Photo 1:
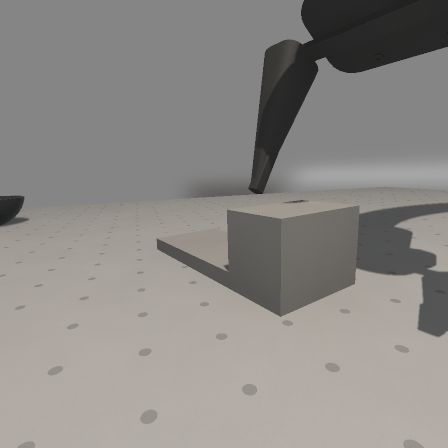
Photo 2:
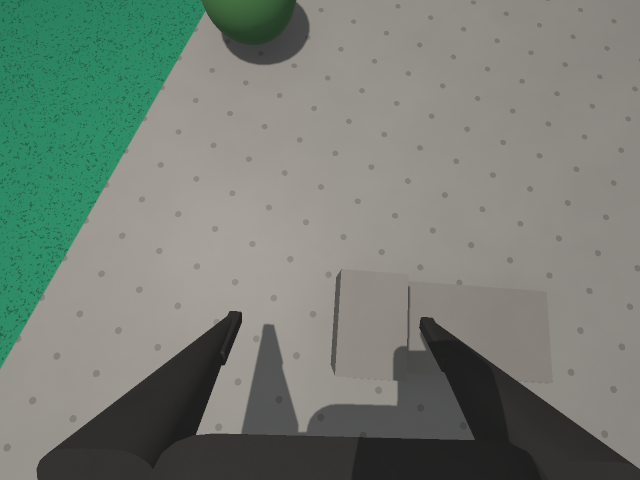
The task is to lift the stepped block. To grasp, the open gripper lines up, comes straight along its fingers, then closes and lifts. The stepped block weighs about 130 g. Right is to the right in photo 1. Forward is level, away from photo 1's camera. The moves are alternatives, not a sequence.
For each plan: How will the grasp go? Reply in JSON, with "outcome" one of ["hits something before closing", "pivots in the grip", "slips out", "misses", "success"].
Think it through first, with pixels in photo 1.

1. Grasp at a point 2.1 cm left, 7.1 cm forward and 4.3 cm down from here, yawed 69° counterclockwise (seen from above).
Open fingertips: (199, 255) and (319, 242)
Their height above the table: 0.6 cm
Way in: a finger hits the stepped block at (189, 250).
Answer: {"outcome": "hits something before closing"}

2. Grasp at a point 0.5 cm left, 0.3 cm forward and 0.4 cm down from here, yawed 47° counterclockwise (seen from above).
Open fingertips: (216, 206) and (429, 202)
Their height above the table: 4.6 cm
Way in: clear.
Between the pads: nothing. They close 0.3 cm short of it.
Answer: {"outcome": "misses"}

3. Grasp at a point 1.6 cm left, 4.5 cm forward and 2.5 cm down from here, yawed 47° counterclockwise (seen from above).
Open fingertips: (203, 231) and (357, 230)
Their height above the table: 2.5 cm
Way in: clear.
The fingers overlap it by 1.7 cm from their tips.
They meet a corner or a slope.
That's too steep for friction to hold.
Answer: {"outcome": "slips out"}

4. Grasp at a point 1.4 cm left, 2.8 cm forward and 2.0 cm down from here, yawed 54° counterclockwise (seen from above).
Open fingertips: (201, 232) and (369, 226)
Their height above the table: 2.9 cm
Way in: clear.
The fingers overlap it by 1.7 cm from their tips.
They meet a corner or a slope.
That's too steep for friction to hold.
Answer: {"outcome": "slips out"}

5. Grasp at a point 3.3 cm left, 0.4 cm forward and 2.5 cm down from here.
Open fingertips: (202, 234) and (351, 278)
Their height above the table: 2.5 cm
Way in: clear.
The fingers overlap it by 2.1 cm from their tips.
Width at the pads: 3.7 cm
Once gripped, the pads press on it head-on.
Weight: about 130 g
Center of mass: (260, 249)
The pads can hold that.
Answer: {"outcome": "success"}

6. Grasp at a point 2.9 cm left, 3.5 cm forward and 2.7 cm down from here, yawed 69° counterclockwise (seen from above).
Open fingertips: (177, 247) and (327, 231)
Their height above the table: 2.3 cm
Way in: clear.
The fingers overlap it by 1.6 cm from their tips.
They meet a corner or a slope.
That's too steep for friction to hold.
Answer: {"outcome": "slips out"}

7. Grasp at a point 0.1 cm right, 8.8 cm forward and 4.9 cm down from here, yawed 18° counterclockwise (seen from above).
Open fingertips: (238, 242) and (353, 258)
Their height above the table: 0.0 cm
Way in: a finger hits the table at (363, 258).
Answer: {"outcome": "hits something before closing"}

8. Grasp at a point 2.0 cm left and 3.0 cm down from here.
Open fingertips: (224, 243) and (394, 296)
Their height above the table: 2.0 cm
Way in: clear.
The fingers overlap it by 2.7 cm from their tips.
Width at the pads: 3.7 cm
Once gripped, the pads press on it head-on.
Weight: about 130 g
Center of mass: (260, 249)
The pads can hold that.
Answer: {"outcome": "success"}
